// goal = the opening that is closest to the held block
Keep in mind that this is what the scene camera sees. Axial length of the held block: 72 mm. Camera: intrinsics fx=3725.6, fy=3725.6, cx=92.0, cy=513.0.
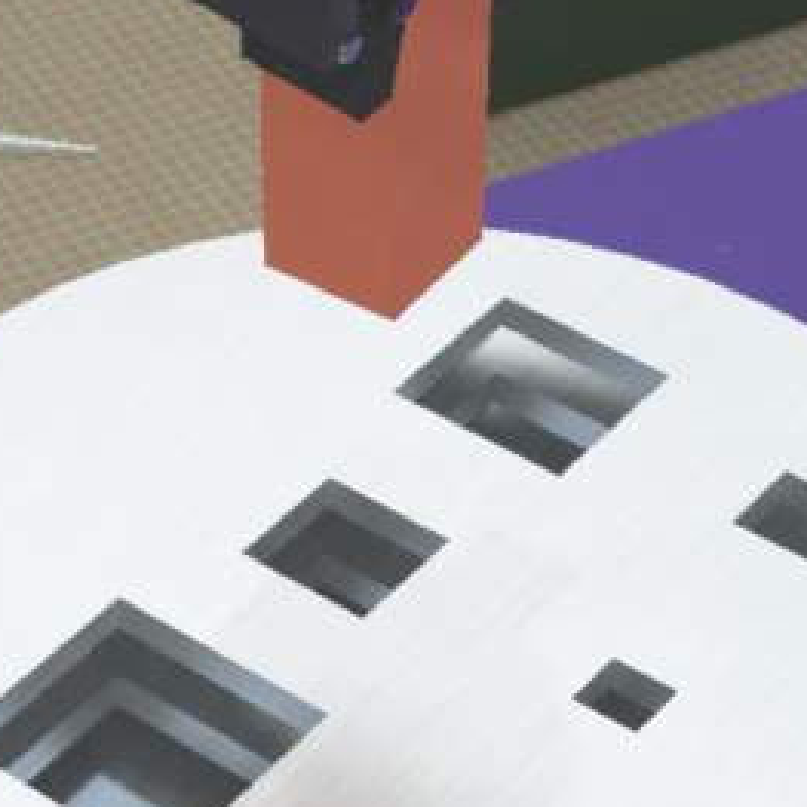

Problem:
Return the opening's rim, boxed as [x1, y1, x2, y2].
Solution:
[239, 476, 451, 619]

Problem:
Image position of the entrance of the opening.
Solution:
[345, 546]

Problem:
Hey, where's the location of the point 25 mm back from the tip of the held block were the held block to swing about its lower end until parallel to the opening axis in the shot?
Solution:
[382, 134]

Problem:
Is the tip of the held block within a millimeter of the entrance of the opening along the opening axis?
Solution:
no

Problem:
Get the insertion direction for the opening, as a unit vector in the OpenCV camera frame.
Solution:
[-0.01, 0.75, 0.67]

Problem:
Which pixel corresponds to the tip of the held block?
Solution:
[373, 255]

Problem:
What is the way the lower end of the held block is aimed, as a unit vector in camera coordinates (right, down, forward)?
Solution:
[0.04, 0.74, 0.67]

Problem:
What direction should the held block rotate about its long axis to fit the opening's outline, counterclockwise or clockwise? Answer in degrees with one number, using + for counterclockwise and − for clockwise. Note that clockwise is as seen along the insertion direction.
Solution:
-1.3

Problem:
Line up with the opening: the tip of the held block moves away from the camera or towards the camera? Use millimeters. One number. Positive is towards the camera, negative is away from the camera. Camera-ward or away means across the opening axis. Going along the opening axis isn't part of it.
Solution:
0.6

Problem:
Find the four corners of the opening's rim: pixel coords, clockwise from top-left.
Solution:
[239, 552], [329, 476], [451, 539], [362, 619]

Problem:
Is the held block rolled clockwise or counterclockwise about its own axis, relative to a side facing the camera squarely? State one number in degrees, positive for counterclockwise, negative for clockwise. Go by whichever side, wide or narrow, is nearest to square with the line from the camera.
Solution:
-34.3

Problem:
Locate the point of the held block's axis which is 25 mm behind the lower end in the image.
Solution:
[374, 135]

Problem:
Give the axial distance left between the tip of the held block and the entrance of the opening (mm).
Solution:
65.7 mm

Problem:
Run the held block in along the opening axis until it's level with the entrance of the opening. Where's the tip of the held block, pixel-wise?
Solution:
[350, 544]
